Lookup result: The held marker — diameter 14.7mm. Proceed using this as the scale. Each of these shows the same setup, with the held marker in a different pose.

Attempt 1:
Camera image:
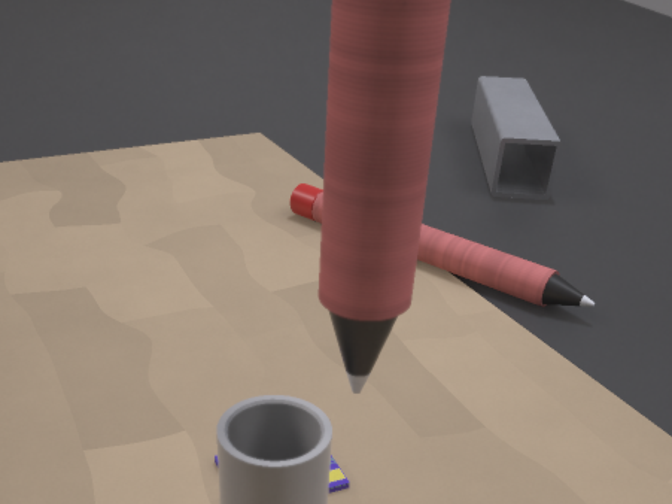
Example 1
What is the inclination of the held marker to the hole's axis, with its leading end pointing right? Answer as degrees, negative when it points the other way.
0
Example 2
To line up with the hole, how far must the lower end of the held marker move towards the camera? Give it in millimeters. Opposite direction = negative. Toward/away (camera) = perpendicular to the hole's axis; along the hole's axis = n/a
1.3
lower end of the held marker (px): (356, 391)
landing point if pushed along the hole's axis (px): (353, 427)

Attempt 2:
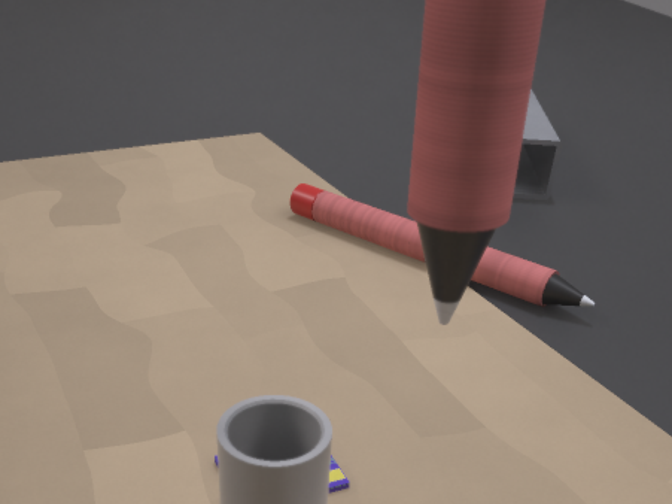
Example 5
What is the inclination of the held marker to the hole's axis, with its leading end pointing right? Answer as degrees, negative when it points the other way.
2
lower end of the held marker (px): (443, 322)
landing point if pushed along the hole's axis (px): (425, 434)

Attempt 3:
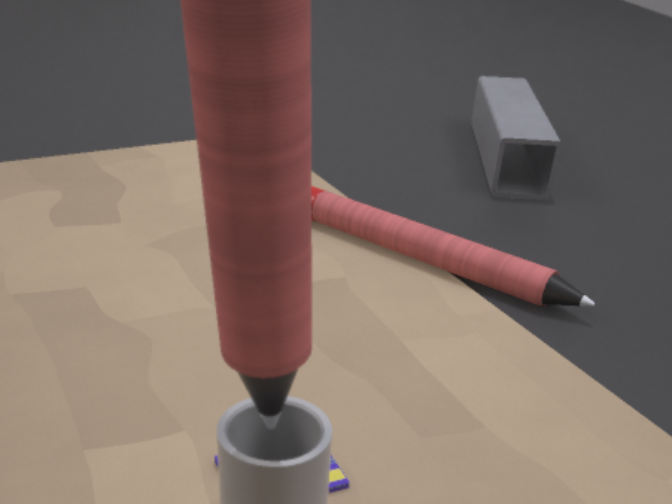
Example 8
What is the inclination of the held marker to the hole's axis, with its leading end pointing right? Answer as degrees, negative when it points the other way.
3
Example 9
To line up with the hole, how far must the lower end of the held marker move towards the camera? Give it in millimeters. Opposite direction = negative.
0.4
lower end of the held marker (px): (271, 426)
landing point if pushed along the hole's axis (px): (271, 427)

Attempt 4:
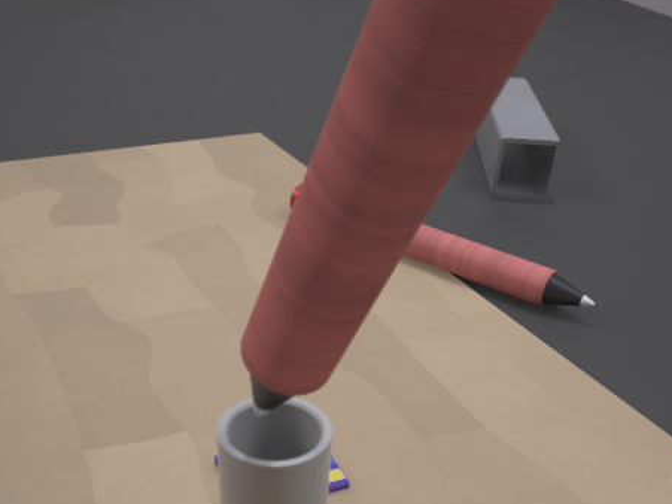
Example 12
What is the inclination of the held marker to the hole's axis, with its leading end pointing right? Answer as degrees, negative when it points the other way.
-14
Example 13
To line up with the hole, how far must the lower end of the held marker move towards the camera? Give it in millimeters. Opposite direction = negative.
-1.6
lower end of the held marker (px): (258, 412)
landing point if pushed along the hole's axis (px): (258, 434)

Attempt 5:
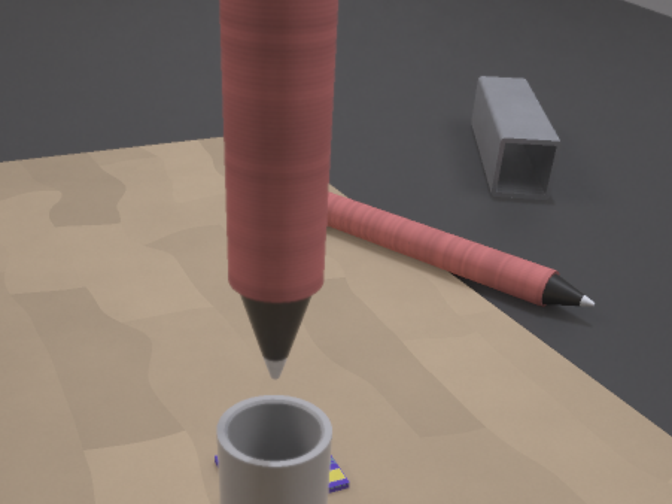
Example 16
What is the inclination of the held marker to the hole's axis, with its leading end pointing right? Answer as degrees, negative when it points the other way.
0
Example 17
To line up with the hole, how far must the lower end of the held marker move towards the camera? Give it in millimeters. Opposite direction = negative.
0.0
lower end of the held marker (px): (275, 376)
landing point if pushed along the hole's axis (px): (274, 428)
